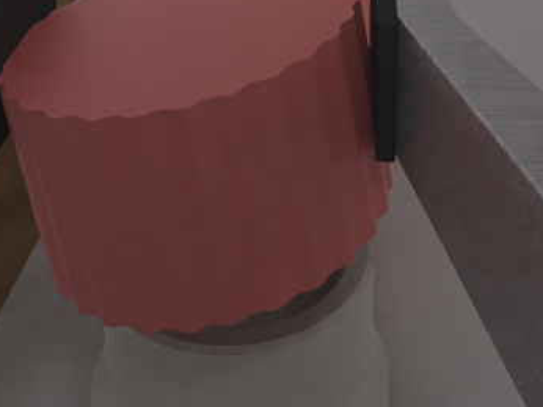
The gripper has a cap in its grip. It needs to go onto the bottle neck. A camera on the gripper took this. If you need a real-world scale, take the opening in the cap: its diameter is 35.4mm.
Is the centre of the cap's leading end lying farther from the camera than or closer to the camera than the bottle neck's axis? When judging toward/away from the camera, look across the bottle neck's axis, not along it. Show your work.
Lower end at (223, 203), bottle neck at (239, 248)
Gap along the axis ≈ 9.3 mm
Pushed straight on, it lands at (225, 270)
Its miss has a component of 21.2 px closer to the camera
Scale that way ≈ 5.32 px/mm
Offset = 21.2 / 5.32 = 4.0 mm
Answer: Closer
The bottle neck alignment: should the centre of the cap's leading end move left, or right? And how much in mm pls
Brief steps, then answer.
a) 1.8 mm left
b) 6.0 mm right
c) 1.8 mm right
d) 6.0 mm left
Lower end at (223, 203), bottle neck at (239, 248)
Gap along the axis ≈ 9.3 mm
Pushed straight on, it lands at (225, 270)
Its miss has a component of 14.7 px left
Scale that way ≈ 8.1 px/mm
Offset = 14.7 / 8.1 = 1.8 mm
Answer: c
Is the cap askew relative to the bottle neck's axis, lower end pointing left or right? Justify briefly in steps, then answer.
Lower end at (223, 203)
20 mm back along its center line: (189, 52)
If it were straight, that would be at (219, 50)
The difference has a component of 30.6 px left
At about 8.78 px/mm, that's 30.6 / 8.78 = 3.5 mm
Its top leans asin(3.5 / 20) = 10° that way, so its lower end points right
Answer: Right
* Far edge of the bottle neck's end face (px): (236, 174)
